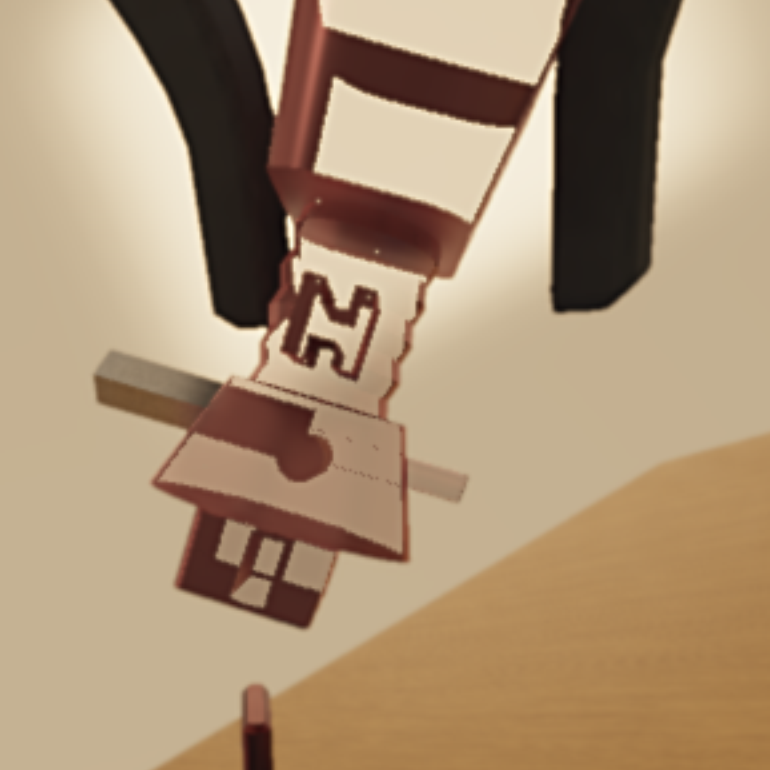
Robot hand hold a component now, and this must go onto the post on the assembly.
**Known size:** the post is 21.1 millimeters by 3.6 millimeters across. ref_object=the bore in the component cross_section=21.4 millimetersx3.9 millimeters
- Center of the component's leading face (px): [256, 590]
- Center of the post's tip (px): [255, 702]
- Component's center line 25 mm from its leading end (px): [330, 360]
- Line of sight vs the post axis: 76°
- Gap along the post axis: 13 mm
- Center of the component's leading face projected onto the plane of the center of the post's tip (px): [262, 705]
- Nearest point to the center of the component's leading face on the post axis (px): [250, 588]
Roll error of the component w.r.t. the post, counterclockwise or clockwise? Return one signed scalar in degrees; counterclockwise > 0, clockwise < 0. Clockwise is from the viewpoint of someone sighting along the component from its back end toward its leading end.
-7
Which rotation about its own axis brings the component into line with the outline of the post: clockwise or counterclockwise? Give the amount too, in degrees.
Counterclockwise, 7°
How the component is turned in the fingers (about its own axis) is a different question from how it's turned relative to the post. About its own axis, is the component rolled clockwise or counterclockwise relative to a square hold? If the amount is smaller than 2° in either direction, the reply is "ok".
Counterclockwise
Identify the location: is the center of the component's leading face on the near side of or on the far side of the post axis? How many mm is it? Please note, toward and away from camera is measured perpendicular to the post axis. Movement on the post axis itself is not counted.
Near side, 2 mm
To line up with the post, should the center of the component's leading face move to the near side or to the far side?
Far side
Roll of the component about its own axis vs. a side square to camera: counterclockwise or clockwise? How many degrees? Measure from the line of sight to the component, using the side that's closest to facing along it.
Clockwise, 4°
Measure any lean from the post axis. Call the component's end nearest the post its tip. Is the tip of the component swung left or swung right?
It's swung left.
